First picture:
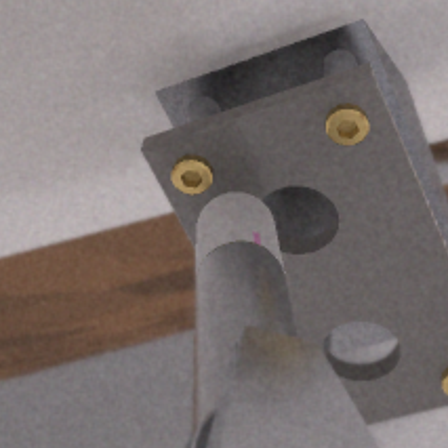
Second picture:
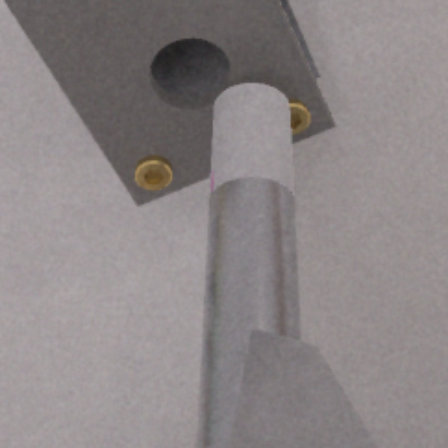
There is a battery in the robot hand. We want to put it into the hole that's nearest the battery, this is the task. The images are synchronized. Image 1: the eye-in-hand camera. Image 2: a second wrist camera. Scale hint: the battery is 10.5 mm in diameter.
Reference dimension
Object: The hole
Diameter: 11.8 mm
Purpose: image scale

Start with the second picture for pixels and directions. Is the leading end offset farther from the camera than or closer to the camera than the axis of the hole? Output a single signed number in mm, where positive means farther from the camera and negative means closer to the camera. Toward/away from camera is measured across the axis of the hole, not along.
3

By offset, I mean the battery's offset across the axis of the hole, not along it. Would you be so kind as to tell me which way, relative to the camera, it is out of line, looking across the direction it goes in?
Away from the camera

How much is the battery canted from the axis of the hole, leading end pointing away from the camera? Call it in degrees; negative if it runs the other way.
-15.9

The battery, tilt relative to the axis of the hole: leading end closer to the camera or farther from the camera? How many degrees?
15.9° closer
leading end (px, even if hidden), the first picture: [235, 228]
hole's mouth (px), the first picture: [296, 220]
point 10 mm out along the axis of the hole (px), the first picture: [297, 272]
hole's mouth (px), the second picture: [190, 74]
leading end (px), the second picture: [251, 106]
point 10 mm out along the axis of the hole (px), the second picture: [192, 113]
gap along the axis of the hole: 5 mm
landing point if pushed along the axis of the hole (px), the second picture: [248, 87]
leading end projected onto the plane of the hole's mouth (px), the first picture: [237, 203]

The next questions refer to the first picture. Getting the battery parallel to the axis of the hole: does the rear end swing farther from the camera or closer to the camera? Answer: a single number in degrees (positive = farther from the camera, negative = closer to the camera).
16.5

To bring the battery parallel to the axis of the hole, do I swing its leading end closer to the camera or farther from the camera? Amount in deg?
16.5° closer
